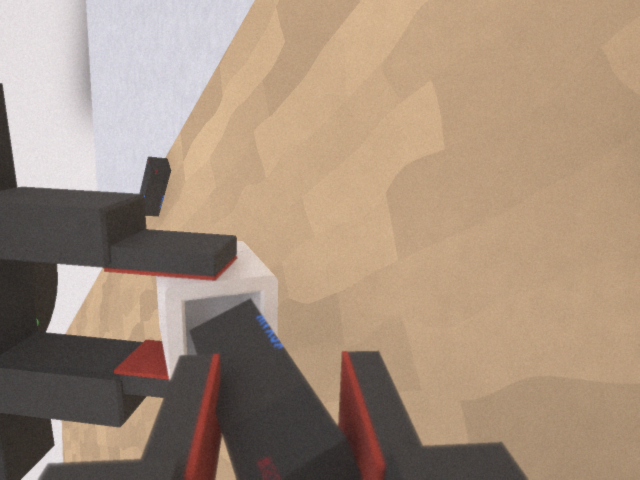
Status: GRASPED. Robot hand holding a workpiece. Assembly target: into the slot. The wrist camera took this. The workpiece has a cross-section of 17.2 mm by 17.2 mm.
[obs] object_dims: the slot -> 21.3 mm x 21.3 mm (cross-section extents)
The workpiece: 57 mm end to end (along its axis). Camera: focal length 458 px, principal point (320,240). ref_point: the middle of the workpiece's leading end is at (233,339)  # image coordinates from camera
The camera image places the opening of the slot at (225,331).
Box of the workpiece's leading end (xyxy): [189, 297, 274, 380]
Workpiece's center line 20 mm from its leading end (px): (253,379)
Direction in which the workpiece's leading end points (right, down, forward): [-0.39, -0.26, 0.88]
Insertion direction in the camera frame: [-0.39, -0.26, 0.88]
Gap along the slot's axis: 10.6 mm
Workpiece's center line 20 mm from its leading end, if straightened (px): (253,379)
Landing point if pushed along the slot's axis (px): (225,322)

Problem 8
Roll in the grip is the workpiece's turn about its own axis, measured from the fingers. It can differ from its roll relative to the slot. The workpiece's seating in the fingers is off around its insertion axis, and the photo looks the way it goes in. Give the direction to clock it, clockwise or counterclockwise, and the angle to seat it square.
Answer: clockwise, 22.7°

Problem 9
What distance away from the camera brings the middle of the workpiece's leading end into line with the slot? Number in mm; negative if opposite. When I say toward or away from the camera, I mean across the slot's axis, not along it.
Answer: 2.6

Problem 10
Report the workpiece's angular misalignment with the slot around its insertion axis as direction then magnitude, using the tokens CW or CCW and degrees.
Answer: CCW 22.8
